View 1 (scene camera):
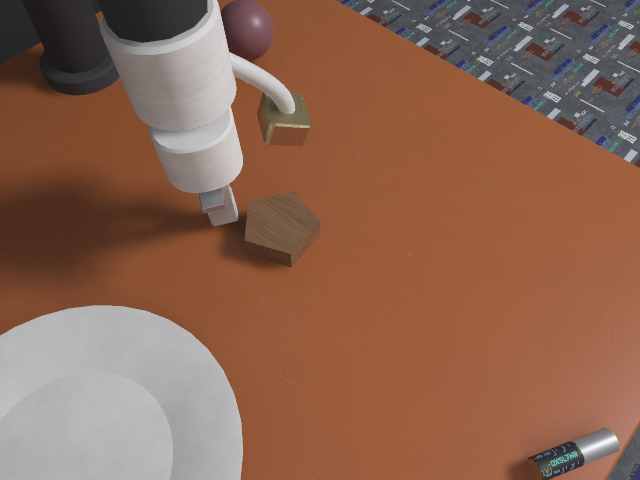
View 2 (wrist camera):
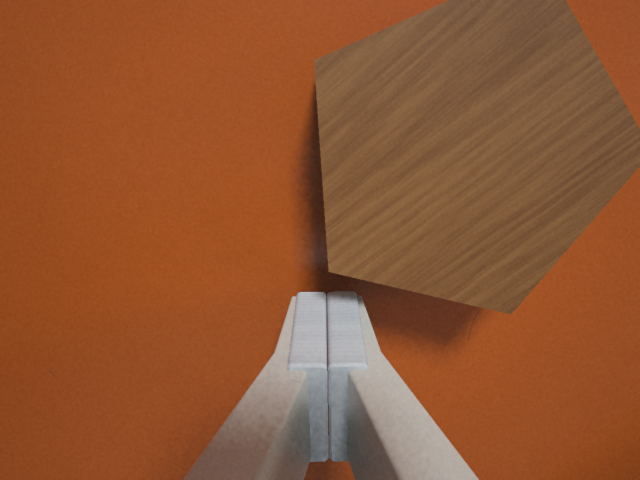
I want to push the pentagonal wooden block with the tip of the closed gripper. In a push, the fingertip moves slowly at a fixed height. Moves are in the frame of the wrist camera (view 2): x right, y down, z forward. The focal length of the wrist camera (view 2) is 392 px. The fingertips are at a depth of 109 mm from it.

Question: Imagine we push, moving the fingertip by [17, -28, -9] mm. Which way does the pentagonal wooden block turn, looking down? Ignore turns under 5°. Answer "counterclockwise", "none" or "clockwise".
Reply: none
